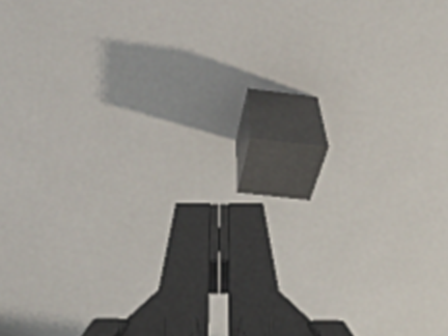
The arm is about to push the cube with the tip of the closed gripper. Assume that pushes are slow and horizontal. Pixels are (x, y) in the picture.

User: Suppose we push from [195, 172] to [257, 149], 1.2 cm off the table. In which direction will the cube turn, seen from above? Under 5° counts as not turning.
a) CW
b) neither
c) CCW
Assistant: c
